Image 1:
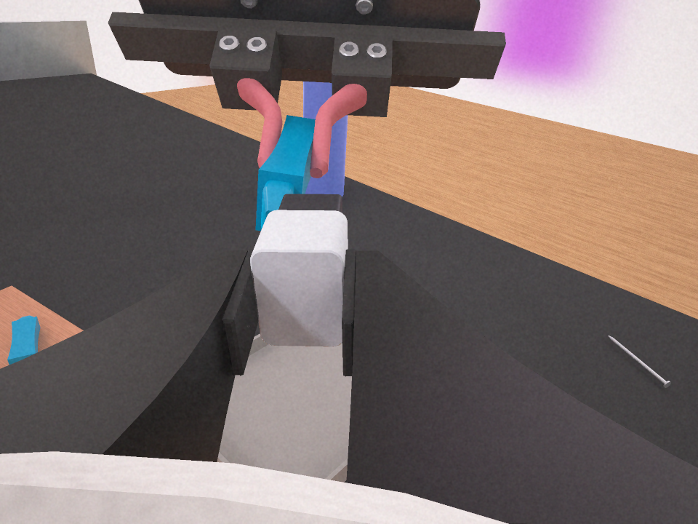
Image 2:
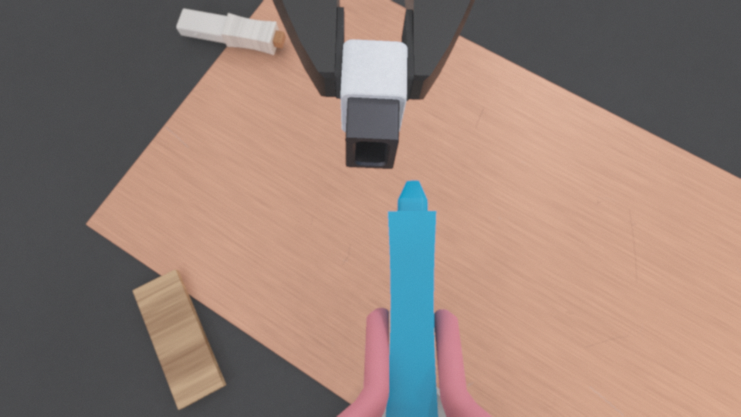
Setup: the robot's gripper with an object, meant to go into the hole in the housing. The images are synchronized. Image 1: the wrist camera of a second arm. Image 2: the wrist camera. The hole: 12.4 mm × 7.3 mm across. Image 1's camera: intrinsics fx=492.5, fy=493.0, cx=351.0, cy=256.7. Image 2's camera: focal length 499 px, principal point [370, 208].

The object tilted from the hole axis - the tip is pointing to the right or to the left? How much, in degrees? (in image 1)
0°
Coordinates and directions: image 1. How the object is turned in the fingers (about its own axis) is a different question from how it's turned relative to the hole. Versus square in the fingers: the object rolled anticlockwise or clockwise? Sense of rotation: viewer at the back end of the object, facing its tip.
Anticlockwise
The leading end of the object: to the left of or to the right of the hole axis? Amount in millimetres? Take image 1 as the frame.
9.1 mm left
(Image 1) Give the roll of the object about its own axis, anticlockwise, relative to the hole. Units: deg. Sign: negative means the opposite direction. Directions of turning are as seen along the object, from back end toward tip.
9
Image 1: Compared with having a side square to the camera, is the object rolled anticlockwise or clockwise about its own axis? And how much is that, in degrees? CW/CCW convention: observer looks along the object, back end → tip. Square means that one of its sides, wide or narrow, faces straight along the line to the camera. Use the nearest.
14° clockwise
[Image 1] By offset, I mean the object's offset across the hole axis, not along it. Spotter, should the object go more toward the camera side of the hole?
Yes
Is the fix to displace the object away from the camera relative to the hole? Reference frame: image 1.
No
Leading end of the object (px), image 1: [272, 221]
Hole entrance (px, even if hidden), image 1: [314, 231]
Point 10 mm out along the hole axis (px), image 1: [319, 209]
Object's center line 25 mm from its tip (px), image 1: [288, 177]
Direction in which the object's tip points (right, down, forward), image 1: [-0.03, 0.53, -0.85]
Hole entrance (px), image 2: [370, 154]
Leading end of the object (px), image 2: [413, 184]
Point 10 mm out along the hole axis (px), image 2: [369, 194]
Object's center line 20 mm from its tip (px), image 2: [413, 270]
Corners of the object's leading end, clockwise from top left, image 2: [406, 180], [419, 180], [420, 188], [407, 188]
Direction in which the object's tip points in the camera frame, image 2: [0.03, -0.95, 0.31]
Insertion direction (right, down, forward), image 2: [0.03, -0.95, 0.31]
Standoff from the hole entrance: 6.5 mm
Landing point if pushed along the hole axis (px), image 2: [413, 158]
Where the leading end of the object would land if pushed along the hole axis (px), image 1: [266, 236]
